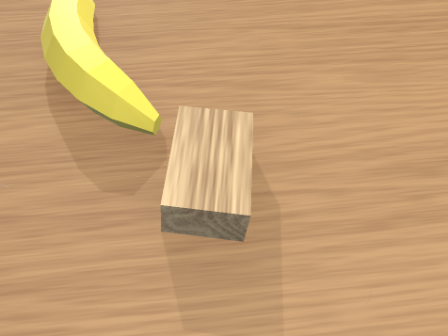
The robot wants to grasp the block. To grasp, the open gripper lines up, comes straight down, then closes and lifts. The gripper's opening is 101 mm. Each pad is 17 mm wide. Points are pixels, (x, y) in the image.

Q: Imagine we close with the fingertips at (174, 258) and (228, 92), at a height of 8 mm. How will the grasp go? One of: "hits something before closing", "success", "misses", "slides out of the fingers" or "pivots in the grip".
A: success
